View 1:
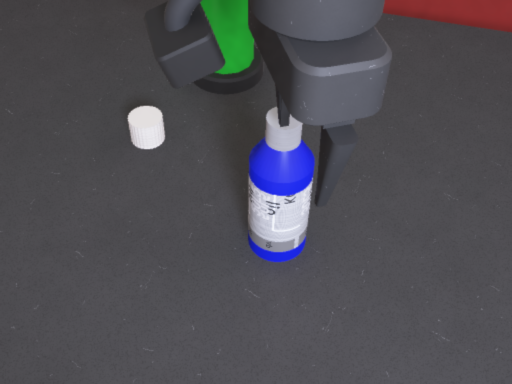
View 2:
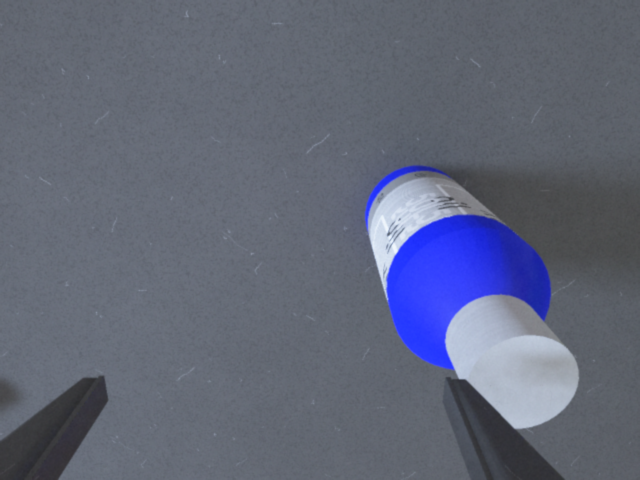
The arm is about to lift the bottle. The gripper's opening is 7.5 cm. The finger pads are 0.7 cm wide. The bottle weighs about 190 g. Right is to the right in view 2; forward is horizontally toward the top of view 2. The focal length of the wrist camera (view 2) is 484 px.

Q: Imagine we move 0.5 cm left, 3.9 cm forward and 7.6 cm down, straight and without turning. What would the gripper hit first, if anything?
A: Nothing

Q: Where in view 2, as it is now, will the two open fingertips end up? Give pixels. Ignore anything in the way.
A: (168, 153) and (386, 154)

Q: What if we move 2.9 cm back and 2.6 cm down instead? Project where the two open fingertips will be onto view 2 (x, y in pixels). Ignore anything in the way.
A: (158, 417) and (414, 418)

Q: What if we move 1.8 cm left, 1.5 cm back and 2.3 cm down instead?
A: (84, 378) and (353, 379)

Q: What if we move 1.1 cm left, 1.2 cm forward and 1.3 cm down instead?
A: (75, 311) and (387, 313)
